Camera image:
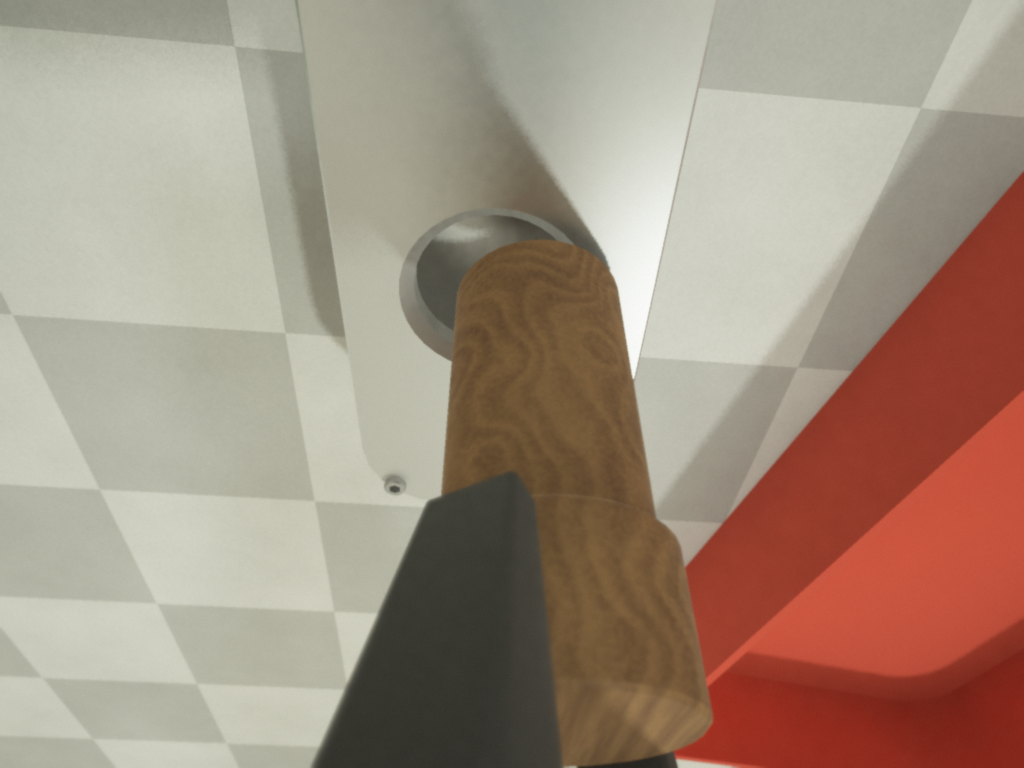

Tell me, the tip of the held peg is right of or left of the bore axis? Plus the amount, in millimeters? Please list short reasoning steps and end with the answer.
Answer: Tip at [537, 306], bore at [495, 297]
Gap along the axis ≈ 1.8 mm
Pushed straight in, it lands at [537, 299]
Its miss has a component of 42.3 px right
Scale that way ≈ 6.63 px/mm
Offset = 42.3 / 6.63 = 6.4 mm
Final answer: right, 6.4 mm

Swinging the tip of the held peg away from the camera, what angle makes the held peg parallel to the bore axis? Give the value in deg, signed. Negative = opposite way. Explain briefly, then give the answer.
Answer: If it were straight, the held peg would be seen about 34° from end-on
It's seen about 42° from end-on
Its rear end leans 42 - 34 = 8° farther from the camera, so its tip points closer to the camera
Final answer: 8
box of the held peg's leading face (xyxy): [456, 239, 619, 361]
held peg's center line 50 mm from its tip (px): [551, 647]
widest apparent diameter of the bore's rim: 165 px
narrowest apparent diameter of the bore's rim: 139 px
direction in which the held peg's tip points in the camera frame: [0.00, -0.75, 0.66]
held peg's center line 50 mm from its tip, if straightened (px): [552, 615]
